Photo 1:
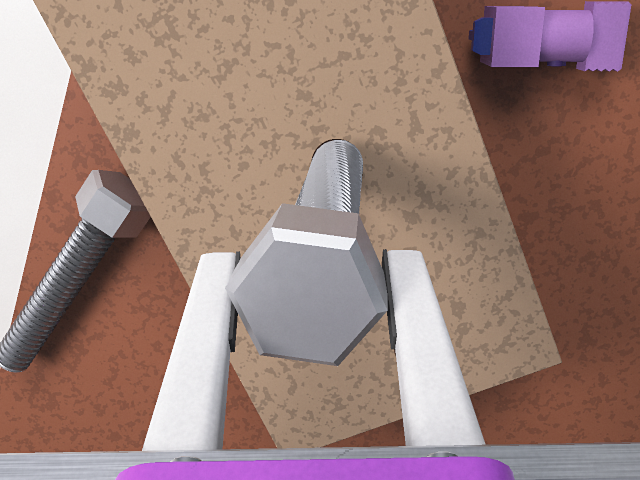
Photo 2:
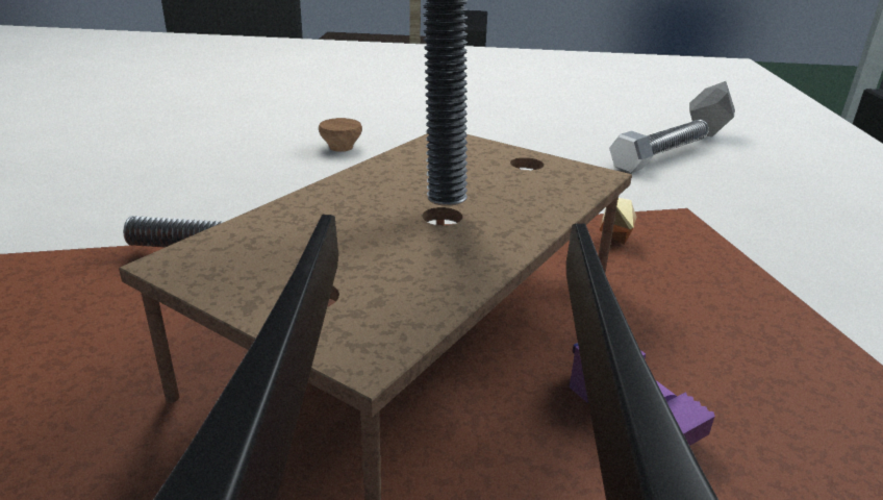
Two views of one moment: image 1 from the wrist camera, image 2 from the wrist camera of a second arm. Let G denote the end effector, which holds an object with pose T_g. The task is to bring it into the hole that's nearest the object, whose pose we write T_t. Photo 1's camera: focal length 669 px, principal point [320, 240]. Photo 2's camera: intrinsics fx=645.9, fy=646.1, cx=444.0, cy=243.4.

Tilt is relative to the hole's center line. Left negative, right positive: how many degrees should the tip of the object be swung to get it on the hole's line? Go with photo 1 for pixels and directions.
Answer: -4°
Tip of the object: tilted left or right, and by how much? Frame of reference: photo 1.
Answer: Right by 4°
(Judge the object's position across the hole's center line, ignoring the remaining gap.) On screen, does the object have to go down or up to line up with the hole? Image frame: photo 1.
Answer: Down
